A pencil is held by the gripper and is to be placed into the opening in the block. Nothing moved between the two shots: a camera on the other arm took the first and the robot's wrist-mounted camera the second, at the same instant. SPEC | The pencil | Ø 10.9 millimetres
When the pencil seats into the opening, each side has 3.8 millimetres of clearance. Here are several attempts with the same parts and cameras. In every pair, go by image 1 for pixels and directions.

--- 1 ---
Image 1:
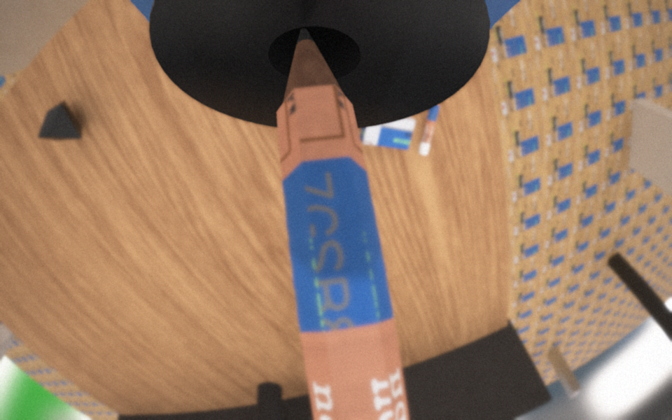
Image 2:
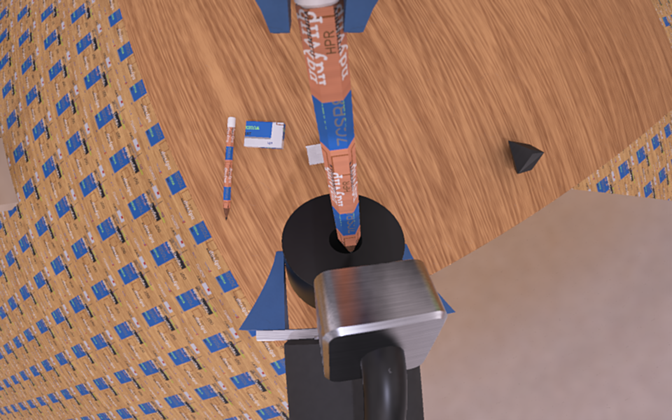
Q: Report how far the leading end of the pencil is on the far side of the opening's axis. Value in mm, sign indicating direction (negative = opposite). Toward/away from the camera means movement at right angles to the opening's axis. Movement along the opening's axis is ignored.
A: -9.2

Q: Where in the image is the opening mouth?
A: (314, 57)

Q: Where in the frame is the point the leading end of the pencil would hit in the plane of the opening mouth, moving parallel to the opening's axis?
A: (303, 25)

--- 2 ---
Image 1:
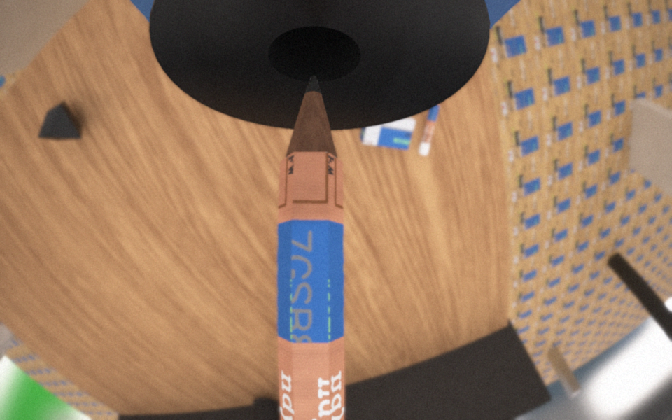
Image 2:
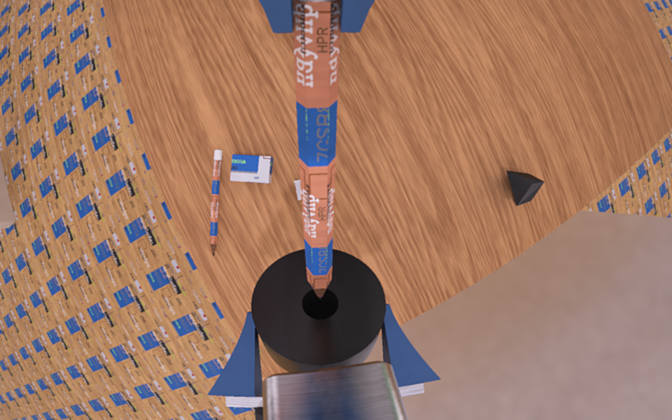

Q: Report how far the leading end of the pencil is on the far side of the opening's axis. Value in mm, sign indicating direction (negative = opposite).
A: 0.0

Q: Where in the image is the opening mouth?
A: (314, 57)

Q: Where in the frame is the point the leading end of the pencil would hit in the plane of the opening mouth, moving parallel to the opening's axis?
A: (314, 57)

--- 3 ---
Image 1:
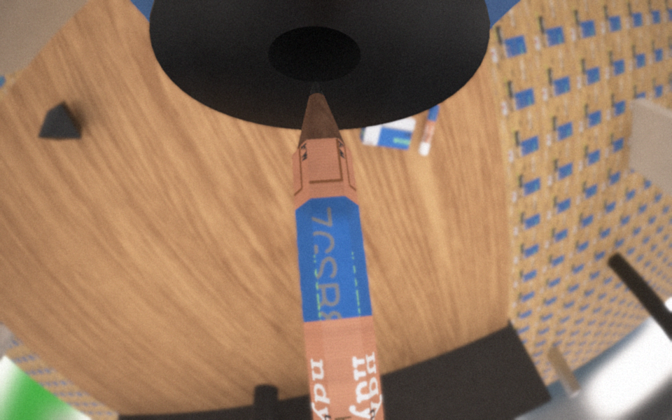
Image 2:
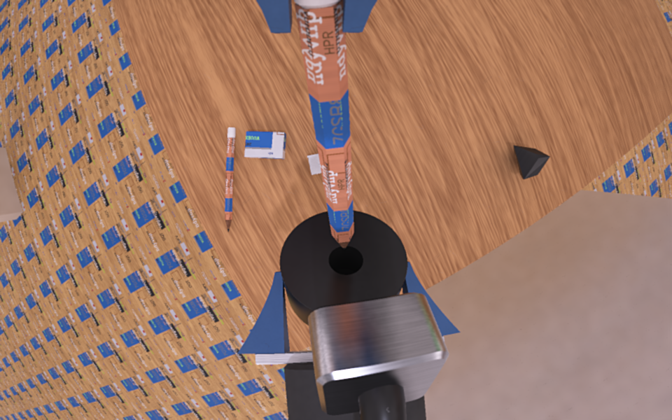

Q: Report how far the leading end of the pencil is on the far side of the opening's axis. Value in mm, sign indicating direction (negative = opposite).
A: +5.8

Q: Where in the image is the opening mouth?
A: (314, 57)

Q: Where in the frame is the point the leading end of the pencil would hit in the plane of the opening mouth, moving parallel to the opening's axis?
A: (315, 73)

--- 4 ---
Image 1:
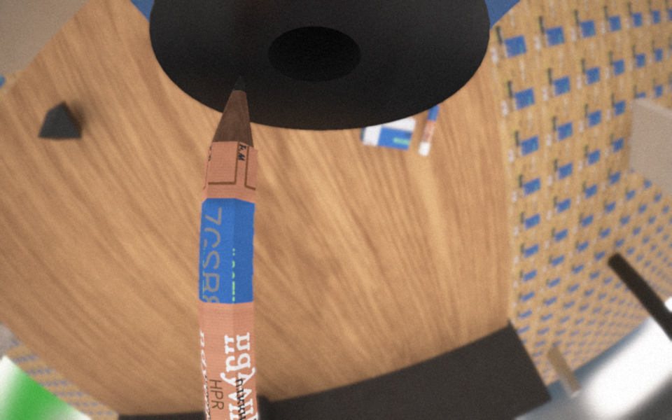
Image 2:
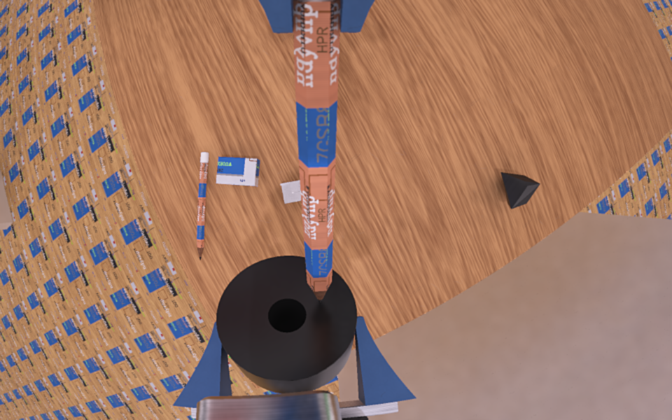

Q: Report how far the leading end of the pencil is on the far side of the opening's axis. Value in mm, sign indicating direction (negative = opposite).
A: +9.1

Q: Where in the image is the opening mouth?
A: (314, 57)

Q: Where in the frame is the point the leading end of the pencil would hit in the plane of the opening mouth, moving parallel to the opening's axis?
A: (241, 76)

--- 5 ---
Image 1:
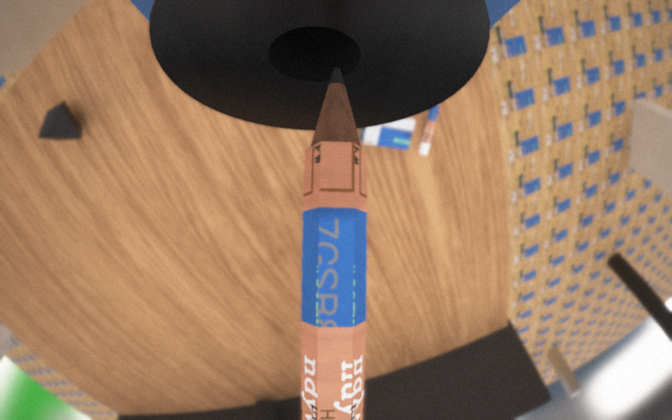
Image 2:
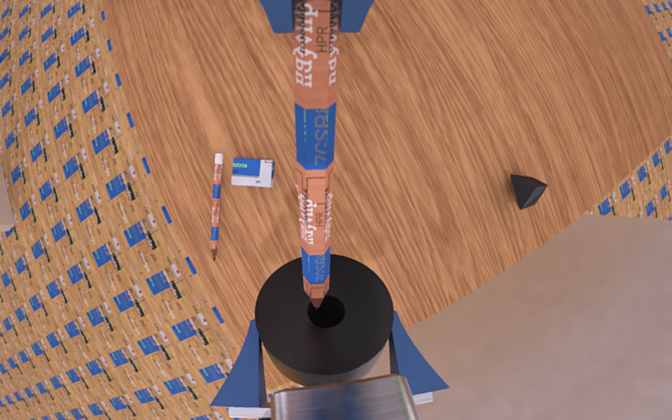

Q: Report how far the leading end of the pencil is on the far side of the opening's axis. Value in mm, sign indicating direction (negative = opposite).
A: +0.2

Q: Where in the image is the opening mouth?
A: (314, 57)

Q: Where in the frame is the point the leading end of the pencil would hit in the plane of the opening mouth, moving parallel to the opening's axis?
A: (336, 57)
